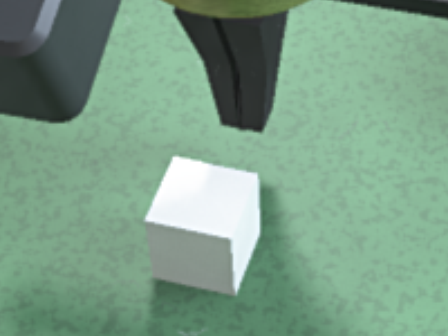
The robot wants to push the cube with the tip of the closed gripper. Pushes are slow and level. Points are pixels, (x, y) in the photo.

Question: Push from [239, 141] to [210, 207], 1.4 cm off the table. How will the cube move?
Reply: It slides along with almost no turn.
